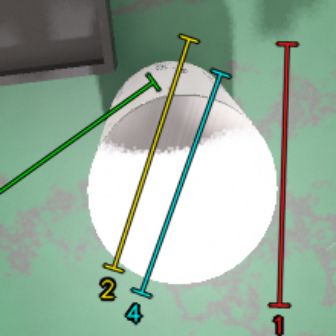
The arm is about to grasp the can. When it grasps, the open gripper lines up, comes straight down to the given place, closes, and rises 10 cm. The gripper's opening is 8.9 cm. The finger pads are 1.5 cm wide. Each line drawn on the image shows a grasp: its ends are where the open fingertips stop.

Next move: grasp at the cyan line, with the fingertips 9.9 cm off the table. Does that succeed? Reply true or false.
true
